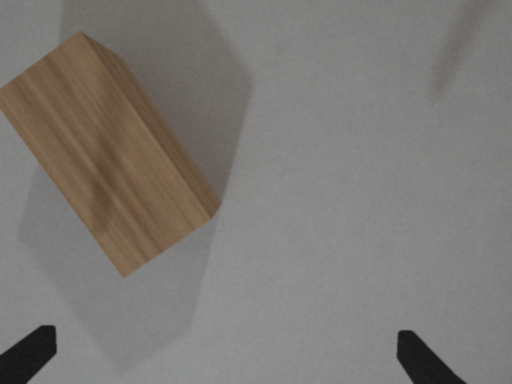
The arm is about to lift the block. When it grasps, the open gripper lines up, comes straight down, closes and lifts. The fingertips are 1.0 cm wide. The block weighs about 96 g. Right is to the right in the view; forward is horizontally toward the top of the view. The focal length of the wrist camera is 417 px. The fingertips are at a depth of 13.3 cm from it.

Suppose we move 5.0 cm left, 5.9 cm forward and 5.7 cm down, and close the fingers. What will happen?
It's held firmly, and lifts cleanly.
